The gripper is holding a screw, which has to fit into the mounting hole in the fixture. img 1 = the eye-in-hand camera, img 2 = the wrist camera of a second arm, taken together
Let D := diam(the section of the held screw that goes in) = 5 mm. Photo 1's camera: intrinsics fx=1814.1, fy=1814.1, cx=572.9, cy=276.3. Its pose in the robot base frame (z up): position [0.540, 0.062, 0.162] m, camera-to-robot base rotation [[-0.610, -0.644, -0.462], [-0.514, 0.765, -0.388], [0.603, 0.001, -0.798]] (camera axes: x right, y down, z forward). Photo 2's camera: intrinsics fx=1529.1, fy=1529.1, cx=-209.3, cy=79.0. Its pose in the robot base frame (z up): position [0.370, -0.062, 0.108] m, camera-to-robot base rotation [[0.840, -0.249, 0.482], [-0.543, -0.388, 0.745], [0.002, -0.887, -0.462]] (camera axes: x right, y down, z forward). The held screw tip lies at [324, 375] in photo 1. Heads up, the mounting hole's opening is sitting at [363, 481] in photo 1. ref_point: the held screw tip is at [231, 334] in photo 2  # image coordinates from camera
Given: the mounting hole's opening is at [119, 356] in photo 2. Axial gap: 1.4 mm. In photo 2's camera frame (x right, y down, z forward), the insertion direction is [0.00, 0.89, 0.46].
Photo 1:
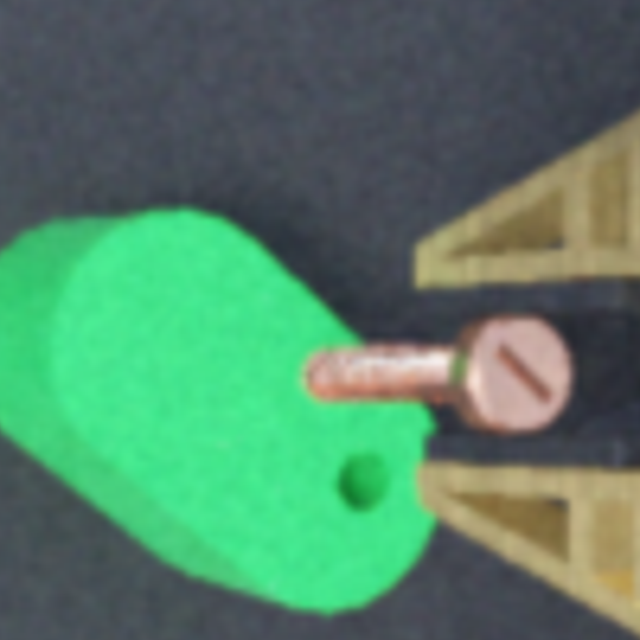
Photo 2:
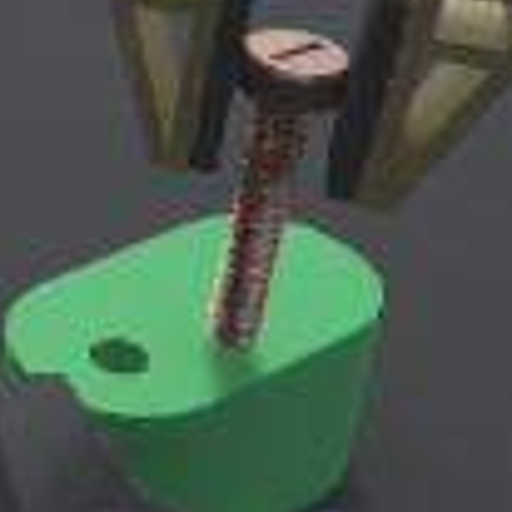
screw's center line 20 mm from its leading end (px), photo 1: [445, 374]
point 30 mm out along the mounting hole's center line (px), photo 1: [555, 516]
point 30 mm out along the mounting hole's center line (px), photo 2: [154, 82]
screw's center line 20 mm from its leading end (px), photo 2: [272, 159]
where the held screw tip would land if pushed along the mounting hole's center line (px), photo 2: [229, 346]
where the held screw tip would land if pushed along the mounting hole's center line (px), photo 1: [317, 375]
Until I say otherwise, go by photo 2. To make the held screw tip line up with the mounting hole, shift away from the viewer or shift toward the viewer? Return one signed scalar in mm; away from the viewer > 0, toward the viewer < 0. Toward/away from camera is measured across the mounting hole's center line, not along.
-5
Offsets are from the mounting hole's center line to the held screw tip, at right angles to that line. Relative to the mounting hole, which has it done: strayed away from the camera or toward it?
away
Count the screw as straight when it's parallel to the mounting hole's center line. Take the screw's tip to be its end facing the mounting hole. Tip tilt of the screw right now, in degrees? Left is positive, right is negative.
+3°
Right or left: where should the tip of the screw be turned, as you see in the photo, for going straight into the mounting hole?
right
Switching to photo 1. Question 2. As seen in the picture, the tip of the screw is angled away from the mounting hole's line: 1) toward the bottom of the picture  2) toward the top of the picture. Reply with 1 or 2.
1
